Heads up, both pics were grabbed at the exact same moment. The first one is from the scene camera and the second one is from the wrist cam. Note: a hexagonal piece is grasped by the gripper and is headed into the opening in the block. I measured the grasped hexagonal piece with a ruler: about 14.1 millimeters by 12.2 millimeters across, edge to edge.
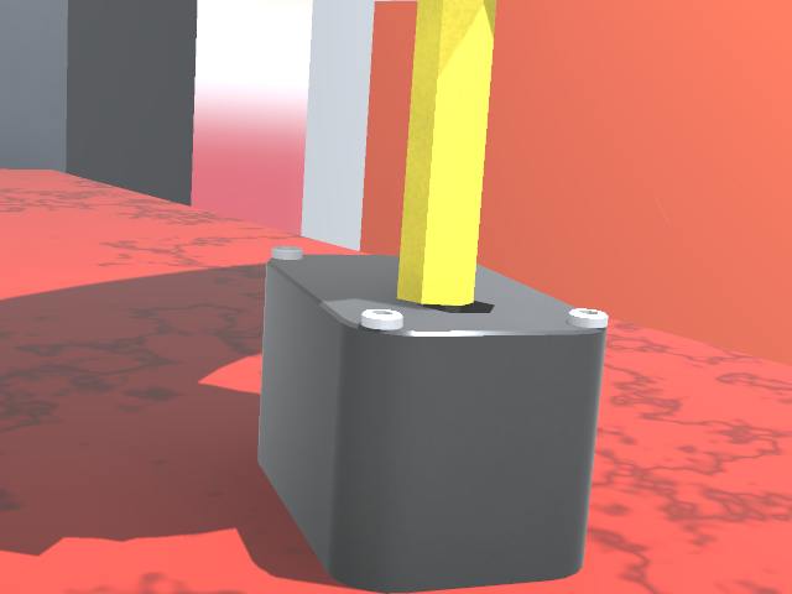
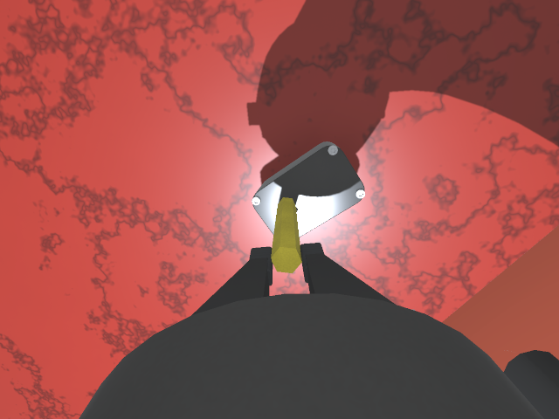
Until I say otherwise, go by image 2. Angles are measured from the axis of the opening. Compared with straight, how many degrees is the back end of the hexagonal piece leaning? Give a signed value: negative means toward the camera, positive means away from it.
-2°
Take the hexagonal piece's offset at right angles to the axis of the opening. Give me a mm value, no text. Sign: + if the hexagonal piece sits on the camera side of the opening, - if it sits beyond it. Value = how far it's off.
3
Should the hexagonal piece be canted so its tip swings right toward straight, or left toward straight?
Right
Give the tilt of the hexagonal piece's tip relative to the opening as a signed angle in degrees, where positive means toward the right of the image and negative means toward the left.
-4°
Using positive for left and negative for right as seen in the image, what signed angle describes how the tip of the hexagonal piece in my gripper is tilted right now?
4°
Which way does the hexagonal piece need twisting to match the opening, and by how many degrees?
Counterclockwise, 11°
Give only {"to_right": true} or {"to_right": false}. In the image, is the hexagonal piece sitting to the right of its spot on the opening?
{"to_right": false}
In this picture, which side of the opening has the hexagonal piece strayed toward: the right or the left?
It has strayed toward the left.
